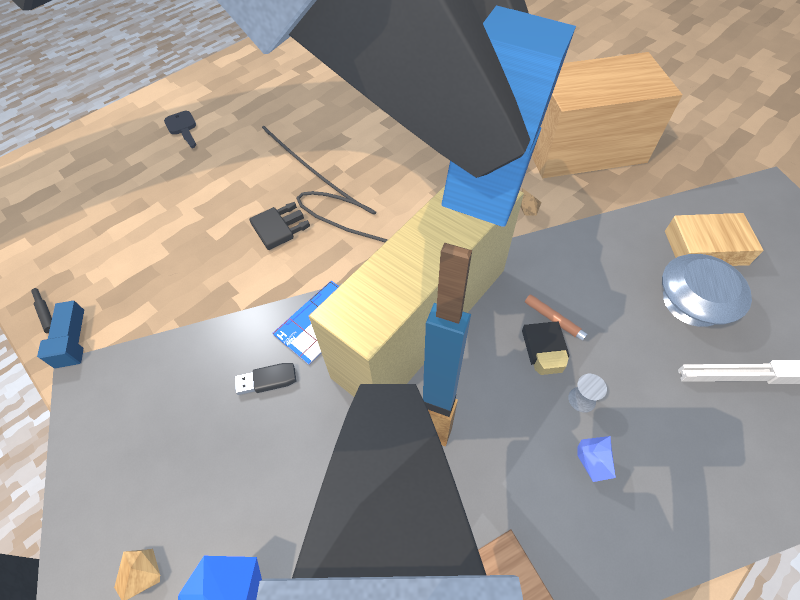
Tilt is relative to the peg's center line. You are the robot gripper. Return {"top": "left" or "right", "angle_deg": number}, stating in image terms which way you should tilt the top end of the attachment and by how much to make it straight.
{"top": "left", "angle_deg": 5}

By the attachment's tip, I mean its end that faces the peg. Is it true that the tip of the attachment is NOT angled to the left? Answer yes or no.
no

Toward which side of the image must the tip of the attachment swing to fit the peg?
Right

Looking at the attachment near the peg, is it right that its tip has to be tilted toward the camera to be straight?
No

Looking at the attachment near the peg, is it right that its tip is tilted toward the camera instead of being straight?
Yes

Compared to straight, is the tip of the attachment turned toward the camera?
Yes

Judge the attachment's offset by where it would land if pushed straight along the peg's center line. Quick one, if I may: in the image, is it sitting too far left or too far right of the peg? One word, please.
right

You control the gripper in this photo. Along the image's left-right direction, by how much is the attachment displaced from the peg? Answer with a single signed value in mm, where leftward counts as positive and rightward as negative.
-4.4 mm

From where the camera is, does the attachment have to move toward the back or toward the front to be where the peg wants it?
back
